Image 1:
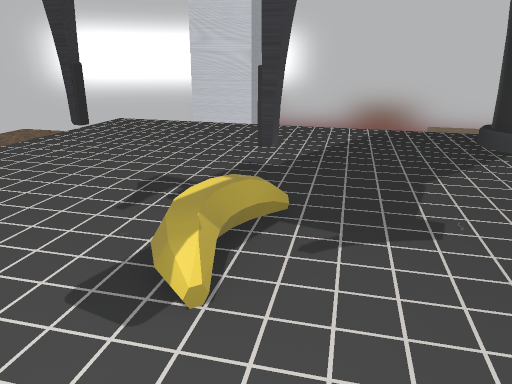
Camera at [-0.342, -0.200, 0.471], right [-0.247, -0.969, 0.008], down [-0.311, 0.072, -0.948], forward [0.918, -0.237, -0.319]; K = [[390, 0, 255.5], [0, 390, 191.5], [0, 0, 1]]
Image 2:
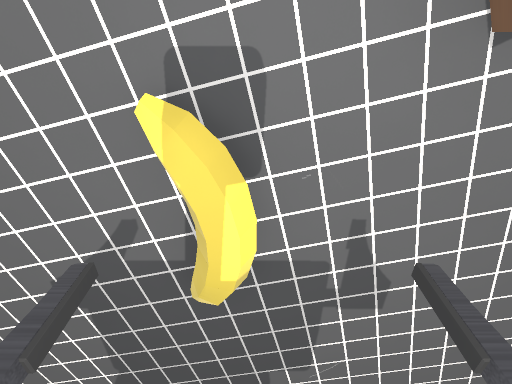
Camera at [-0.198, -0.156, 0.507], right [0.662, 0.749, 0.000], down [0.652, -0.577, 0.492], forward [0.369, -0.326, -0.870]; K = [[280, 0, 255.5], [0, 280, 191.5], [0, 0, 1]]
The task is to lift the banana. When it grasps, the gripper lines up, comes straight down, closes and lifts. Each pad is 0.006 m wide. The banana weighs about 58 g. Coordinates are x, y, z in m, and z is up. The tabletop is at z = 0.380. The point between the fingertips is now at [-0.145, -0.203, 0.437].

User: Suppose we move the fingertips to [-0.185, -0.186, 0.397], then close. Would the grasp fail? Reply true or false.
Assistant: true

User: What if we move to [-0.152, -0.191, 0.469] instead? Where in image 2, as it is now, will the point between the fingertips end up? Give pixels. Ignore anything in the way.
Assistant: [274, 333]

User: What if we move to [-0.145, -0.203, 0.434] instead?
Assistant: [255, 262]

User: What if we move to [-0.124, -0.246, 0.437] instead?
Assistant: [213, 346]

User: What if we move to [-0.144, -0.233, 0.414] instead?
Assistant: [207, 266]

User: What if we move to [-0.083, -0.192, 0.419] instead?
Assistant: [359, 302]

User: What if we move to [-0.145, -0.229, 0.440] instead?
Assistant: [200, 310]

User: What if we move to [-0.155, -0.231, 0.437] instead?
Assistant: [179, 291]

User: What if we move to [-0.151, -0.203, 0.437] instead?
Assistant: [243, 258]
